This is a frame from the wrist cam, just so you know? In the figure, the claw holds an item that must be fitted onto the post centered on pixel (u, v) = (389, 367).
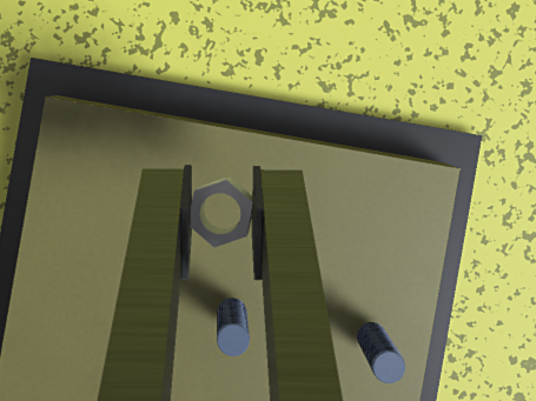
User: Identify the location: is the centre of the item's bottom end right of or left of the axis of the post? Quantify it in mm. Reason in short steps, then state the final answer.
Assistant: Leading end at (223, 208), post at (389, 367)
Gap along the axis ≈ 9.4 mm
Pushed straight on, it lands at (223, 200)
Its miss has a component of 165.7 px left
Scale that way ≈ 5.68 px/mm
Offset = 165.7 / 5.68 = 29.2 mm
=> 29.2 mm left

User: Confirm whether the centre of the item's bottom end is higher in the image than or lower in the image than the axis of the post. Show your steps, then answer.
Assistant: Leading end at (223, 208), post at (389, 367)
Gap along the axis ≈ 9.4 mm
Pushed straight on, it lands at (223, 200)
Its miss has a component of 166.5 px up in the image
Scale that way ≈ 5.67 px/mm
Offset = 166.5 / 5.67 = 29.4 mm
=> Higher

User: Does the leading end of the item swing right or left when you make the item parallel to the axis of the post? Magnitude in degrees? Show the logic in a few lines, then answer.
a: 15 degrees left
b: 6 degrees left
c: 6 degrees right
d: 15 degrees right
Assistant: Leading end at (223, 208)
10 mm back along its center line: (216, 218)
If it were straight, that would be at (223, 218)
The difference has a component of 7.0 px left
At about 6.5 px/mm, that's 7.0 / 6.5 = 1.1 mm
Its tail end leans asin(1.1 / 10) = 6° that way, so its leading end points right
=> b

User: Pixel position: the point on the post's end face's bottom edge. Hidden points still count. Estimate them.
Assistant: (389, 384)

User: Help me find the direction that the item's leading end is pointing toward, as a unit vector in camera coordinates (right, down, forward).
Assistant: [0.11, 0.00, 0.99]

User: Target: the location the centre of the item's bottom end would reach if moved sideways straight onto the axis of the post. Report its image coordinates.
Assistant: (400, 386)

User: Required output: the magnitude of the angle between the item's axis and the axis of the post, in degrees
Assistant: 6
